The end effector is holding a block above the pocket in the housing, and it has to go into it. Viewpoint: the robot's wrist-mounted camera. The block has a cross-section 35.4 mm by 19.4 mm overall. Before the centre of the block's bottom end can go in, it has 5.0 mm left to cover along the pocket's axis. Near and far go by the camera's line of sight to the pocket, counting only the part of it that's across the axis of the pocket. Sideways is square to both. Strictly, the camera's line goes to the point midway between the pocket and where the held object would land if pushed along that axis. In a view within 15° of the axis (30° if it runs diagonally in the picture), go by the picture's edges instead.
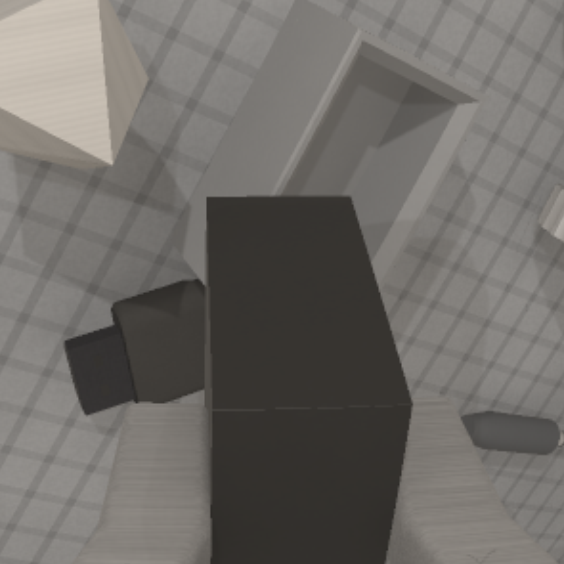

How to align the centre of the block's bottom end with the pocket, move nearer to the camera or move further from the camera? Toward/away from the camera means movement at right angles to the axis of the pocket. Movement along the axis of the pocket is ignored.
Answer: Further
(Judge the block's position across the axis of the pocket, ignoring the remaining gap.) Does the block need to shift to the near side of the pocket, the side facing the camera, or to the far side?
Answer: far
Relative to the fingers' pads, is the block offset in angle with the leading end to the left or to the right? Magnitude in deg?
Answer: 0°
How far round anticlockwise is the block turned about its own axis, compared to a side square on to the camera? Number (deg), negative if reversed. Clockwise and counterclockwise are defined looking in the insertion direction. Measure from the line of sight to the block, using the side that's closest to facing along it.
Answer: -8
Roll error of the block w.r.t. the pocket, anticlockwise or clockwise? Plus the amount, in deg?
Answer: 29° anticlockwise
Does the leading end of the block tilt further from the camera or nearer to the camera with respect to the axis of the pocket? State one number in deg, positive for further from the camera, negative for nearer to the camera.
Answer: 13
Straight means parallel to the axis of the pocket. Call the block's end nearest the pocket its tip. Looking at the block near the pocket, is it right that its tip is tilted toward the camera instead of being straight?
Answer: No
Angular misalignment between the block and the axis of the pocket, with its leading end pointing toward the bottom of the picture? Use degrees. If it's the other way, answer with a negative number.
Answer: -17
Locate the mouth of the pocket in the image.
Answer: (358, 196)
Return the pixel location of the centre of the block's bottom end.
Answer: (273, 305)
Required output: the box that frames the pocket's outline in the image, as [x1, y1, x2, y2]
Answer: [244, 58, 465, 317]
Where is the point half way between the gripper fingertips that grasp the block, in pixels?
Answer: (290, 435)
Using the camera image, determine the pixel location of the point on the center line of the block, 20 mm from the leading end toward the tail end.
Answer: (284, 394)
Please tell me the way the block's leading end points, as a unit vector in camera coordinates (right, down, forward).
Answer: [0.00, -0.36, 0.93]
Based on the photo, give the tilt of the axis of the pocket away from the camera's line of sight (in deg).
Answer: 40
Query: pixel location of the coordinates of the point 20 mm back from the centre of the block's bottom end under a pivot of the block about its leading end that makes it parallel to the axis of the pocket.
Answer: (340, 383)
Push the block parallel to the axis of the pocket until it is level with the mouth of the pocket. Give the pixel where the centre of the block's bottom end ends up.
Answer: (259, 289)
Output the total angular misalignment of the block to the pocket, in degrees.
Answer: 21
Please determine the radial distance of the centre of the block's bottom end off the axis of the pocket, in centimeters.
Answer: 2.0
